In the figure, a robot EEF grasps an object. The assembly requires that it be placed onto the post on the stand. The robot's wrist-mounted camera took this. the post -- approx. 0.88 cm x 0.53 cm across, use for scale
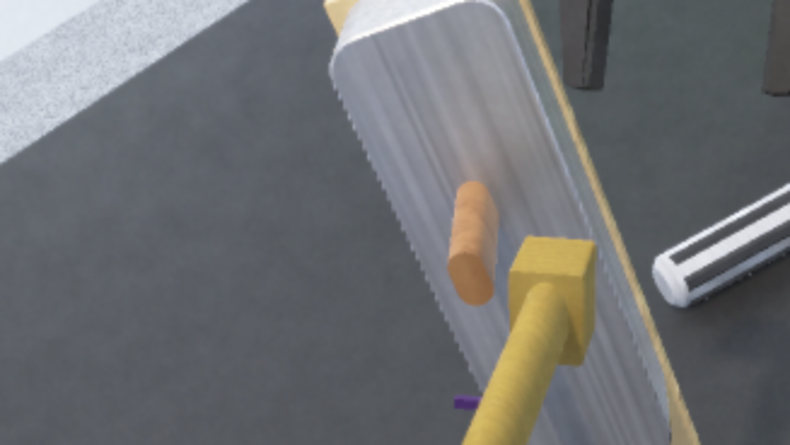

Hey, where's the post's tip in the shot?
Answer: (470, 279)
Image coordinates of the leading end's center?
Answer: (561, 282)
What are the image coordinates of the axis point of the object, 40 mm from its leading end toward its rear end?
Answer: (501, 429)
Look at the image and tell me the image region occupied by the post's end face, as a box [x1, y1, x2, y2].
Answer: [447, 252, 493, 305]
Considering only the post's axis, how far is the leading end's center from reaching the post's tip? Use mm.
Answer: 2 mm
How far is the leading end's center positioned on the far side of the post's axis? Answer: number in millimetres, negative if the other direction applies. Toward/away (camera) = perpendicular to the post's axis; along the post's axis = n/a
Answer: -1
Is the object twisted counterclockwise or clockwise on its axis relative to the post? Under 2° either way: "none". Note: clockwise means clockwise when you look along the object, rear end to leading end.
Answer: Clockwise
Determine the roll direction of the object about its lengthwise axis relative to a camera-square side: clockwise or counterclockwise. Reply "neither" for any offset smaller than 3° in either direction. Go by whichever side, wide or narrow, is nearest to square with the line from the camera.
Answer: Counterclockwise
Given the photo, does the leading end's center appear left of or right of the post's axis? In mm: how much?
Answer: Right, 13 mm
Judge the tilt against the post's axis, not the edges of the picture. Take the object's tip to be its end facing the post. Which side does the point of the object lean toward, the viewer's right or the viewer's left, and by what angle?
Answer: The viewer's right, 10°
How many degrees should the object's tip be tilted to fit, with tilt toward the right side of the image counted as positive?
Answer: -10°
